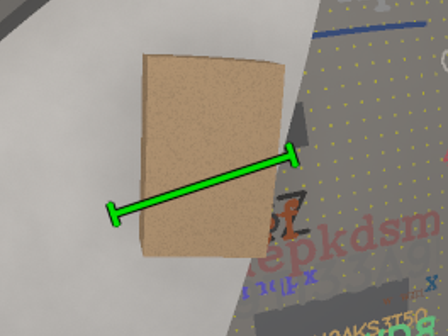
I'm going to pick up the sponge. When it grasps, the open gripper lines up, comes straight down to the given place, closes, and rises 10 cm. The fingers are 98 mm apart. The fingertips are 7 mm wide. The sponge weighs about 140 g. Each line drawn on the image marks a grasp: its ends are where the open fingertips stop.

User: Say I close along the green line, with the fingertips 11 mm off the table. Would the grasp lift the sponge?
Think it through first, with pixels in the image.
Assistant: Open fingertips: (113, 214) and (292, 155)
Way in: clear.
The fingers overlap it by 17 mm from their tips.
Width at the pads: 63 mm
Once gripped, the pads press on it head-on.
Weight: about 140 g
Center of mass: (207, 155), 15 mm horizontally from the middle of where it's gripped
The pads can hold that.
Answer: Yes
